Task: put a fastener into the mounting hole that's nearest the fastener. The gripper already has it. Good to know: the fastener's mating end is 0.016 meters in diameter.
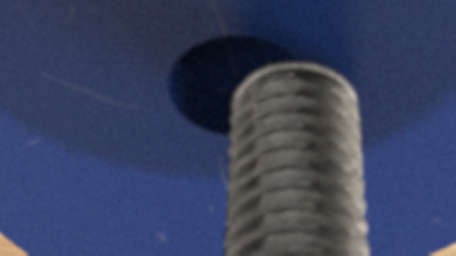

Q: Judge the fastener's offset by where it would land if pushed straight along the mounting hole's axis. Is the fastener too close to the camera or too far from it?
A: Too far
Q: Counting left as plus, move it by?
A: 7 mm
